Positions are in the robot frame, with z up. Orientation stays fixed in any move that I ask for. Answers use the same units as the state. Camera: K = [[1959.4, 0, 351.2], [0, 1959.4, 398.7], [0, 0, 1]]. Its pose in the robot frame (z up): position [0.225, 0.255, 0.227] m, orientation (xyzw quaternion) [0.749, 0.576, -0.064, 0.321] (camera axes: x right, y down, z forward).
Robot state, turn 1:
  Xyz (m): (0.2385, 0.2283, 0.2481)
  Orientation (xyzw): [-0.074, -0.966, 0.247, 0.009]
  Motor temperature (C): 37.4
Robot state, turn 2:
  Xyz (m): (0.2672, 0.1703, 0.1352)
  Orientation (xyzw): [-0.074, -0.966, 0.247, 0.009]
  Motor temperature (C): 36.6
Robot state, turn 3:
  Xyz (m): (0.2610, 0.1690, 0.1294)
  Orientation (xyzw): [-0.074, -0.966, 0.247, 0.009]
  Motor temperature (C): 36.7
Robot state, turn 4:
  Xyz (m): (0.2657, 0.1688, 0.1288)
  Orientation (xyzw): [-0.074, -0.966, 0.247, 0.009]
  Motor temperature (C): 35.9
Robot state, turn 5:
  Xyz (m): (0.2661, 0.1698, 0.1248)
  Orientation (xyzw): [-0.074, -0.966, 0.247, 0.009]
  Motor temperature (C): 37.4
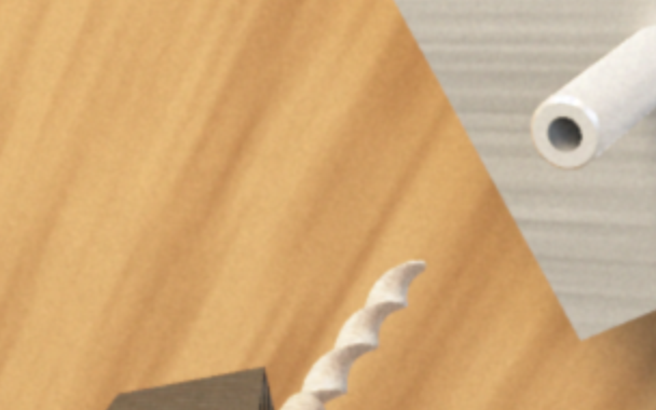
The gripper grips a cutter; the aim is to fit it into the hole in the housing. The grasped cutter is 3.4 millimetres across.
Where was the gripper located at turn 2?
(0.2672, 0.1703, 0.1352)
